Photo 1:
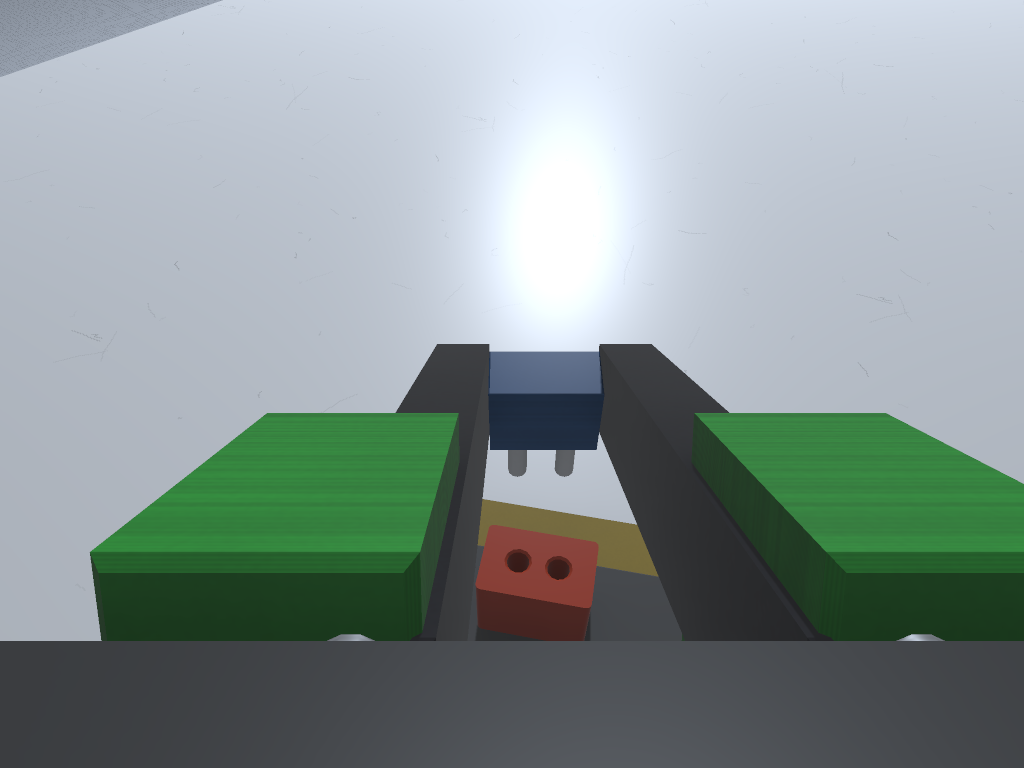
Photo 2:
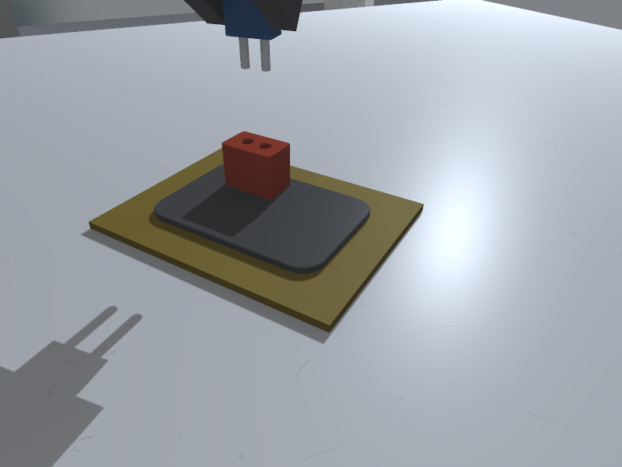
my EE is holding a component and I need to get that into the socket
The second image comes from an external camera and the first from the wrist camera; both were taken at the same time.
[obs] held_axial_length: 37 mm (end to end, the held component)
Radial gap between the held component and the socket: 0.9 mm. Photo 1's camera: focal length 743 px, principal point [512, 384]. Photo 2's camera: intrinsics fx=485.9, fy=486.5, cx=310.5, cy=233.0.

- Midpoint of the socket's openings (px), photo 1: [538, 564]
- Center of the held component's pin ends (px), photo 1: [540, 469]
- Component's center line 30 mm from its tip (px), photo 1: [544, 393]
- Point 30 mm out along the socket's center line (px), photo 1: [542, 508]
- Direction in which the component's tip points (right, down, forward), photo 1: [0.00, 0.66, 0.75]
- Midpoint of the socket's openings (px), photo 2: [255, 143]
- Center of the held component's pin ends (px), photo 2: [255, 68]
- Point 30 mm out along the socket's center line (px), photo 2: [253, 90]
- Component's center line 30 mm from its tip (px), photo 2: [252, 7]
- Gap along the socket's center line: 39.9 mm
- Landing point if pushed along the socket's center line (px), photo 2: [258, 139]
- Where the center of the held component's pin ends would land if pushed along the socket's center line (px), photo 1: [534, 547]

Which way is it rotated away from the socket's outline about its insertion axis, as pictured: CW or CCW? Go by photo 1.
CCW

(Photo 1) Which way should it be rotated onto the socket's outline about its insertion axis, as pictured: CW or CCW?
CW

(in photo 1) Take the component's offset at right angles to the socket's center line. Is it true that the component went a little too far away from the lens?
Yes

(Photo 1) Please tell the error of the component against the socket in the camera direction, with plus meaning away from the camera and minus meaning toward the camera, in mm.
+5.5 mm

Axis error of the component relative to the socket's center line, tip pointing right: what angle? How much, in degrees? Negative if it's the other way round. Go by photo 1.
1

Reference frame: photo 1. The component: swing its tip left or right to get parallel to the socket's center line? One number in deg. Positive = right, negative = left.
-1

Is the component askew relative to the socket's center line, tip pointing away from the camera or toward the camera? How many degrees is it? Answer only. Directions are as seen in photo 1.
Away, 1°

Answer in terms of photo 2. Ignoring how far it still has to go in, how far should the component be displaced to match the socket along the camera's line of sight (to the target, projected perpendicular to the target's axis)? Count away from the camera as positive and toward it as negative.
-5.5 mm

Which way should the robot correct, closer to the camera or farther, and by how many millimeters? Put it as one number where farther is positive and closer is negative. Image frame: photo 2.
-5.5 mm

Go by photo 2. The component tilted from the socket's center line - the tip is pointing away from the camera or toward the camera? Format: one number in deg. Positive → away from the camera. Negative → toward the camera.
0
